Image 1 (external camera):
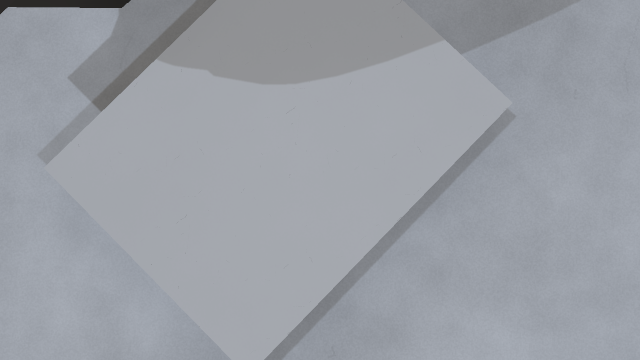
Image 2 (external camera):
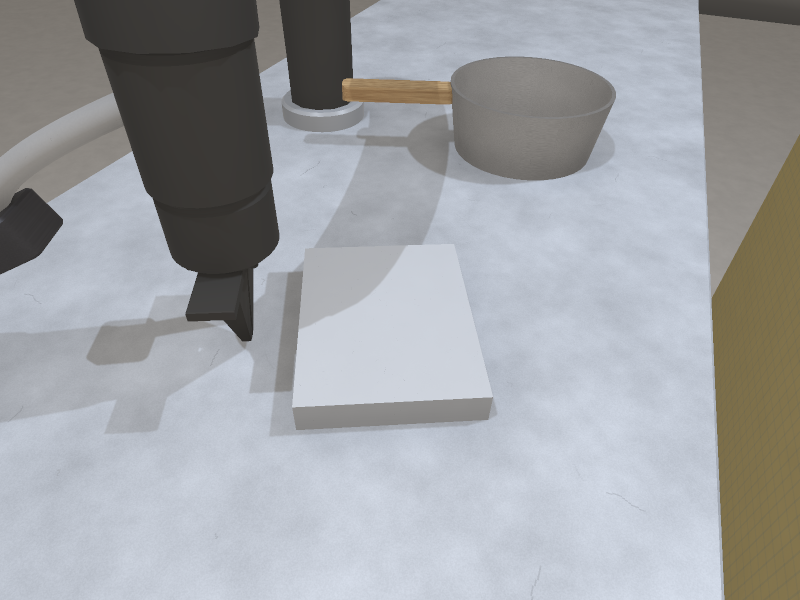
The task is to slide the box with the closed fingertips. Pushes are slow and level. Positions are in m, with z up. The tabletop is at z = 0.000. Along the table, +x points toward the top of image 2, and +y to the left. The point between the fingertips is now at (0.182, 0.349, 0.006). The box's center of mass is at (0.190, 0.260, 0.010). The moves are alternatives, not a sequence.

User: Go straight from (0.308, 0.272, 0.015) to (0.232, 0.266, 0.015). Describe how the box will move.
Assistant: It slides along with almost no turn.

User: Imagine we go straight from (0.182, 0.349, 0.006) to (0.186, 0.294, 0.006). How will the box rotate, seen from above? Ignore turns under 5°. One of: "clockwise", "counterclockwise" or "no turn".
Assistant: no turn

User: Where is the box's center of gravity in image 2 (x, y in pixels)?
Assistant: (386, 324)

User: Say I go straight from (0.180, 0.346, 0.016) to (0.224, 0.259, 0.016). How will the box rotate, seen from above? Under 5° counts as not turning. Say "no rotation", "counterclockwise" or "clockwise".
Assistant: clockwise

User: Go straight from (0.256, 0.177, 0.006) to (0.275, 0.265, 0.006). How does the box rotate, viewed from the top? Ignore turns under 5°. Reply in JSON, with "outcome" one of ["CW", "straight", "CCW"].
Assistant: {"outcome": "CCW"}

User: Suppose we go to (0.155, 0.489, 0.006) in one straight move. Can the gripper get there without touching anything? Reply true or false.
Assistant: true
